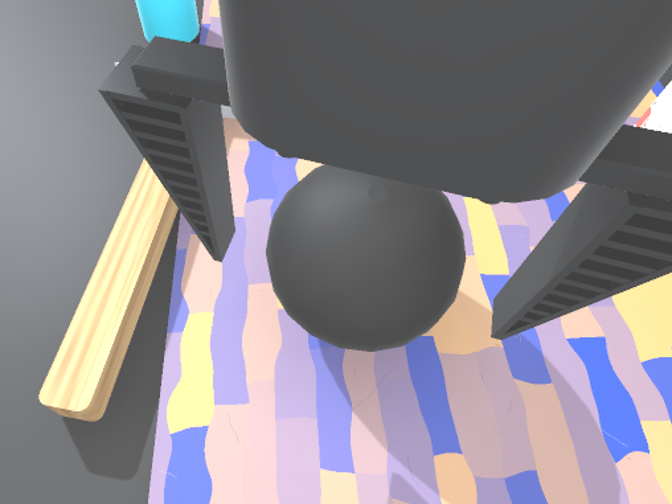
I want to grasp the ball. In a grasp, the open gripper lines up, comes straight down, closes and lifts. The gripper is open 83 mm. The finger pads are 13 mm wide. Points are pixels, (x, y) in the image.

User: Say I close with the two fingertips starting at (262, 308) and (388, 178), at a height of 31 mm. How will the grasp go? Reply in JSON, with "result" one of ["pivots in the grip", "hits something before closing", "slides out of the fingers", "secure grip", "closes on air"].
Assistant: {"result": "secure grip"}
